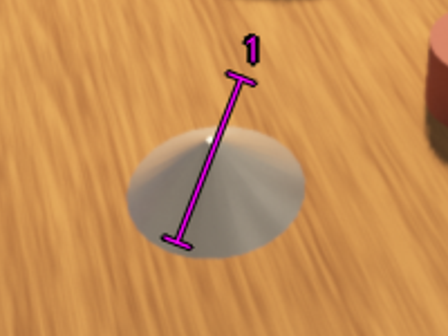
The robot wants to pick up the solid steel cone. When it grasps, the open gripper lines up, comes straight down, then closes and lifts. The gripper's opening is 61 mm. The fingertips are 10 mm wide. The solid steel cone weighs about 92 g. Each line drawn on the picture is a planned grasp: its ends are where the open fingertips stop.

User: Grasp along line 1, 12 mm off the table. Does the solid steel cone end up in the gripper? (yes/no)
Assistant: no
